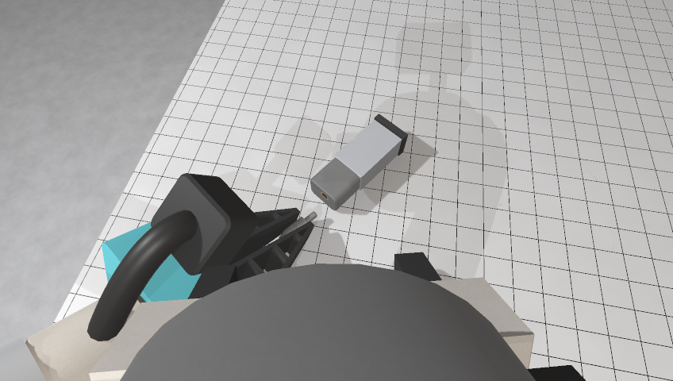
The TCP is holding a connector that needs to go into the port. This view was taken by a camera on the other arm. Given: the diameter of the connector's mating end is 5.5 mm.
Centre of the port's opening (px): [324, 195]
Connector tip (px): [315, 213]
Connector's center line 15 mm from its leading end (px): [301, 225]
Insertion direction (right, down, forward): [0.69, -0.64, 0.33]
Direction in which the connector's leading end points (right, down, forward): [0.75, -0.59, 0.30]
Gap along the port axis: 14 mm
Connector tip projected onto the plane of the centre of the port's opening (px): [328, 202]
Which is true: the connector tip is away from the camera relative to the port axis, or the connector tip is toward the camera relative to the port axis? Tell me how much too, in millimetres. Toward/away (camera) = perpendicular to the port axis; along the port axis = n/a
Unclear from this view: somewhere between 3 mm toward and 9 mm away. I'd look again from closer, or from another side.
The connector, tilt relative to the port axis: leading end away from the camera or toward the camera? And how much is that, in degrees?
Unclear from this view: somewhere between 31 degrees toward and 6 degrees away. A closer look or another angle would help.
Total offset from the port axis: 7 mm
